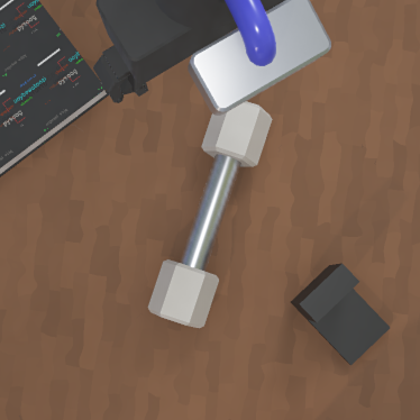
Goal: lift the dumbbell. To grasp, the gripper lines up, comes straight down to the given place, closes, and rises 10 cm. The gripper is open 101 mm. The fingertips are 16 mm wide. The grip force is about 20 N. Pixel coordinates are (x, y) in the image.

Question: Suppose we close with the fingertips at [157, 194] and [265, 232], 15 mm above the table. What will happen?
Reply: It's held firmly, and lifts cleanly.
